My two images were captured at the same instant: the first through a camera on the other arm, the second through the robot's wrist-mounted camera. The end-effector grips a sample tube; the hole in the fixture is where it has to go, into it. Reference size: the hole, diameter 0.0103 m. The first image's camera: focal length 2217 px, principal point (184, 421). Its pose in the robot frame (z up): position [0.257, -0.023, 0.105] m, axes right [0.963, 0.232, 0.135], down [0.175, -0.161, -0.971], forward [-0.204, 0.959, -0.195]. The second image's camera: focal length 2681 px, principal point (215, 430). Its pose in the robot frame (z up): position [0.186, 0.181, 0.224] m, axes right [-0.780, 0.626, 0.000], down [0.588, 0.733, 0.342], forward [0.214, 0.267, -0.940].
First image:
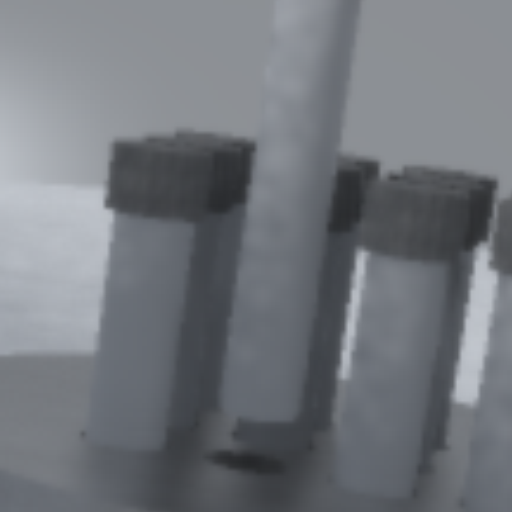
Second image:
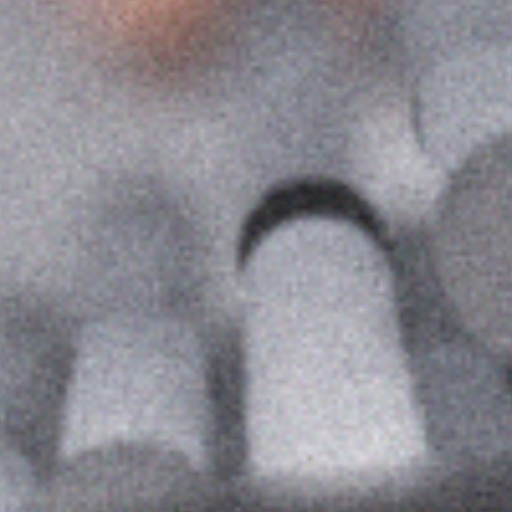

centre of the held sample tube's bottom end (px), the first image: (258, 414)
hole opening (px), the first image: (247, 462)
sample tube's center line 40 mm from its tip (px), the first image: (309, 66)
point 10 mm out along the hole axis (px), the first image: (259, 377)
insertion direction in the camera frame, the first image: [-0.13, 0.97, 0.20]
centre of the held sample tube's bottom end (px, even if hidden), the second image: (316, 284)
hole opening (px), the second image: (312, 250)
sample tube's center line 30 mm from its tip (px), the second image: (335, 444)
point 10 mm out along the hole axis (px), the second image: (317, 294)
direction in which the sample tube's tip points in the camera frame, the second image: [0.00, -0.34, 0.94]
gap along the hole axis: 5.7 mm
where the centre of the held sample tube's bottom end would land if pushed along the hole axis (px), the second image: (313, 259)
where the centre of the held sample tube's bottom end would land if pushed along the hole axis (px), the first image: (251, 462)
